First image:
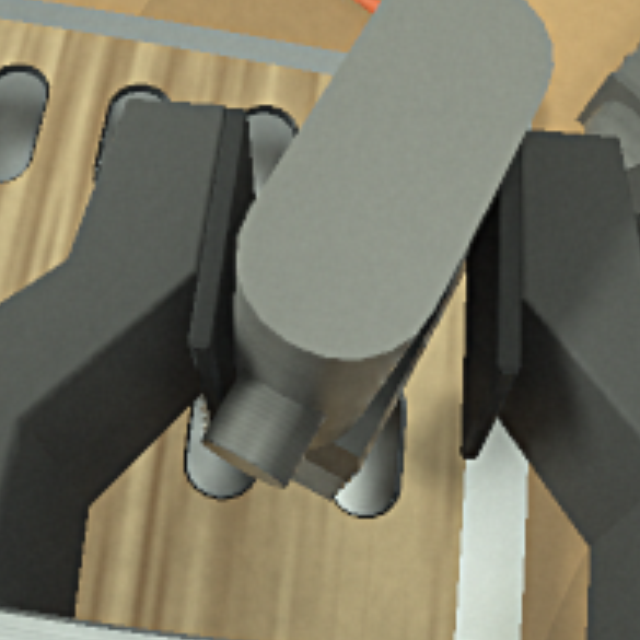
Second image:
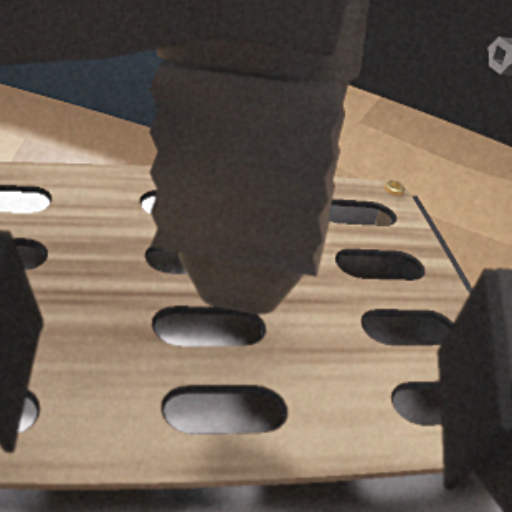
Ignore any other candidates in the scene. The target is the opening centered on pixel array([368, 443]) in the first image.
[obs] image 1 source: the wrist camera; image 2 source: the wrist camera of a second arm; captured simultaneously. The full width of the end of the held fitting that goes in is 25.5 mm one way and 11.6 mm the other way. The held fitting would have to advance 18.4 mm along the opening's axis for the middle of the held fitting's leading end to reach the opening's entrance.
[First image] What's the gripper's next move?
Tilt the held fitting's upper end 5 degrees right and 5 degrees up in the image, pivoting on its bottom. Twist it 22 degrees counterclockwise, as seen from its upper end. Shift the held fitting 13 mm right and 3 mm down in the image. Then push it straight in.

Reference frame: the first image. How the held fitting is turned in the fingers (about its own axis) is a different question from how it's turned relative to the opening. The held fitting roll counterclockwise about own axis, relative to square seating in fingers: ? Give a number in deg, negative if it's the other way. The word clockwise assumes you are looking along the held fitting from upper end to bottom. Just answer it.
-23
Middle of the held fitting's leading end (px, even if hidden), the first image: (310, 394)
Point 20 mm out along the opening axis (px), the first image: (395, 414)
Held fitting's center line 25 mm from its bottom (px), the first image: (324, 358)
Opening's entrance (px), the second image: (225, 408)
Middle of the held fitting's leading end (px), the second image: (238, 299)
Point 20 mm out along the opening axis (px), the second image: (241, 341)
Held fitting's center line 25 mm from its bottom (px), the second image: (247, 192)
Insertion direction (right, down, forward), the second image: [-0.15, 0.74, 0.65]
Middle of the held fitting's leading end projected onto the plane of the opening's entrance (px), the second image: (224, 361)
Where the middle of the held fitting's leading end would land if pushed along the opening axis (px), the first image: (293, 422)
